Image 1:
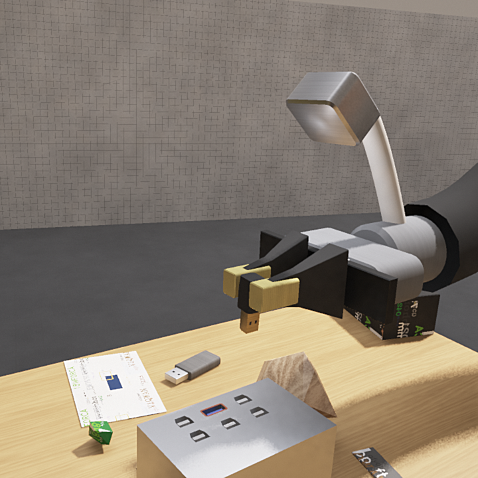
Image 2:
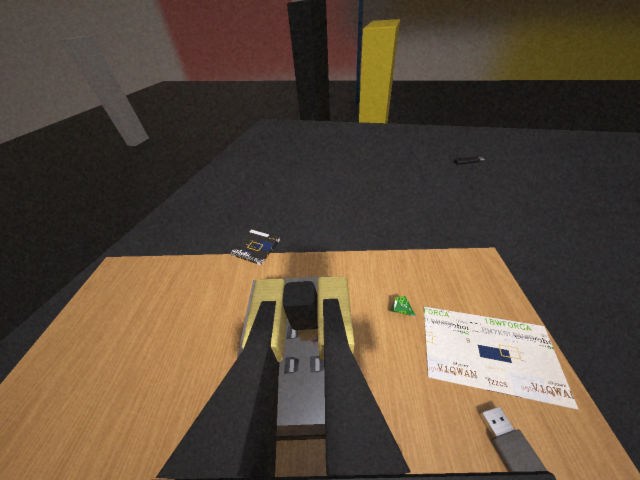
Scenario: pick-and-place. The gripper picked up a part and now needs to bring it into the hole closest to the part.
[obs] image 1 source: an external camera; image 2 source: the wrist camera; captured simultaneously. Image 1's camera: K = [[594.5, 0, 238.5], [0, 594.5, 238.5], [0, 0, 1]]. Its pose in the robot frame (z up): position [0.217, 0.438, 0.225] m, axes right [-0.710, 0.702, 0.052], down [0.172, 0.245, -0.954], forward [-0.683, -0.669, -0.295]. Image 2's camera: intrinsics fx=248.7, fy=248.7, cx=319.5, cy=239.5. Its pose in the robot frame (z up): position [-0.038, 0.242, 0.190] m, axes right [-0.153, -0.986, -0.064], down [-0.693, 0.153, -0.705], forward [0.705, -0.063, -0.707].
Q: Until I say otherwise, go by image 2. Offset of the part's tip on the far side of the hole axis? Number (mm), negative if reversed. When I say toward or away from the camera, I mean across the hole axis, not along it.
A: -1
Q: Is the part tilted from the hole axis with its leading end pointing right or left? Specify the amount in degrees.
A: Right, 2.1°
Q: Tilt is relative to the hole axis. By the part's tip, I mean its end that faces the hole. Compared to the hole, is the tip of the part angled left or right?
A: Right.
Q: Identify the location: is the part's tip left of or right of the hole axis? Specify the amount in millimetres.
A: 0 mm
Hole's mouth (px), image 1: [242, 399]
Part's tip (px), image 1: [247, 329]
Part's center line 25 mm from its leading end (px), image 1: [251, 285]
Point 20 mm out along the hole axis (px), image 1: [244, 366]
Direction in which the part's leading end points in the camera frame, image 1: [-0.08, 0.94, 0.32]
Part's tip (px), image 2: [309, 331]
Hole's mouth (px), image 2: [317, 363]
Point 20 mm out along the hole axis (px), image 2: [314, 349]
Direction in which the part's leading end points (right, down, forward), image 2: [0.10, 0.70, 0.71]
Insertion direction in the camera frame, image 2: [0.06, 0.70, 0.71]
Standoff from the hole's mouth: 41 mm
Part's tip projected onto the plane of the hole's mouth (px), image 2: [317, 365]
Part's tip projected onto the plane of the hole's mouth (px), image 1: [243, 398]
